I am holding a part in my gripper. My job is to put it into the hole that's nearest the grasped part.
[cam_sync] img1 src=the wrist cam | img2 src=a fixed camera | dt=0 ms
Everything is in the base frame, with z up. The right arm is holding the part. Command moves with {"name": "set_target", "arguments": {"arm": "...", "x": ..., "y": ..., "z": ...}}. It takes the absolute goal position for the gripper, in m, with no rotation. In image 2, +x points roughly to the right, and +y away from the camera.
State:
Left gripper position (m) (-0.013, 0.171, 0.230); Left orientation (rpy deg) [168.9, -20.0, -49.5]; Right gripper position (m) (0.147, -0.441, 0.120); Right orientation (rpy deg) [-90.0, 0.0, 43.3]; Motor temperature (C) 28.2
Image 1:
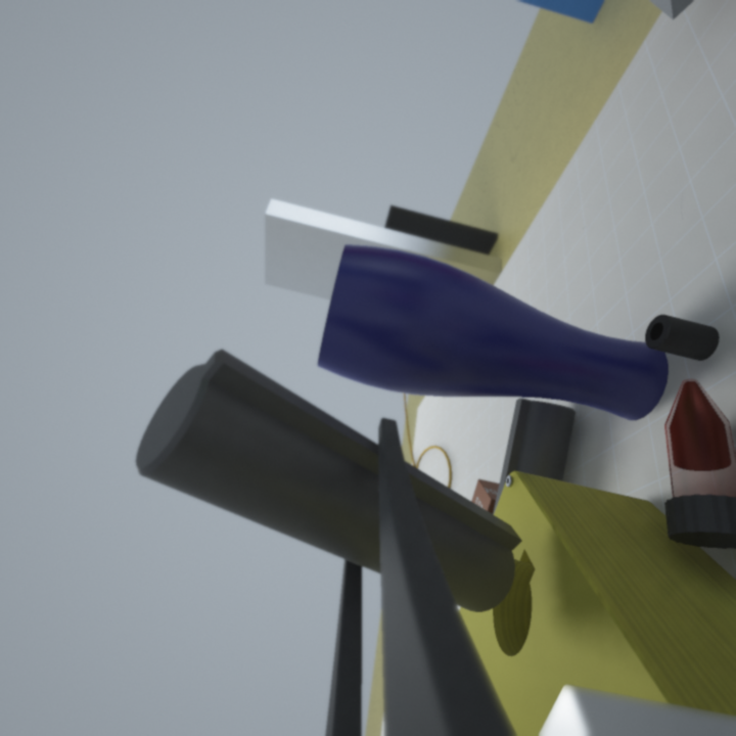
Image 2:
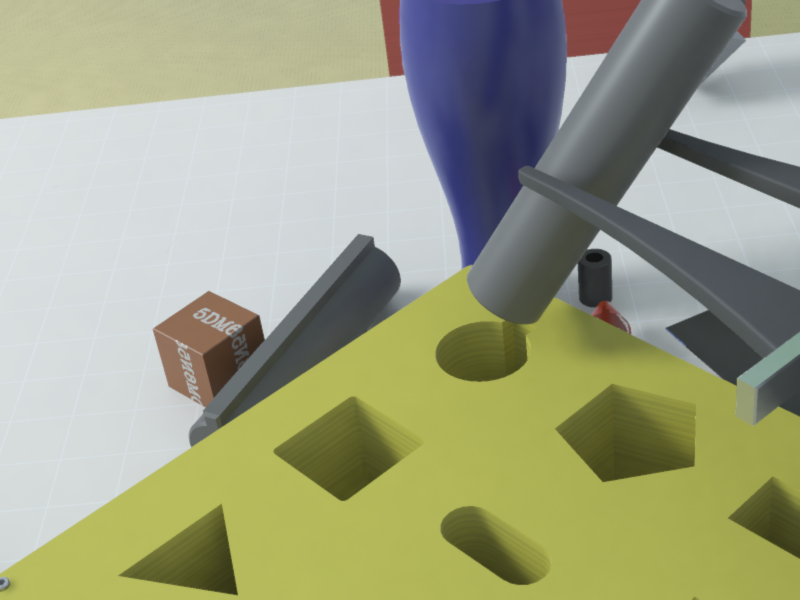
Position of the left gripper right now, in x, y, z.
(-0.013, 0.171, 0.230)

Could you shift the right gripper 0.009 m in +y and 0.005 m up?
{"name": "set_target", "arguments": {"arm": "right", "x": 0.147, "y": -0.432, "z": 0.125}}
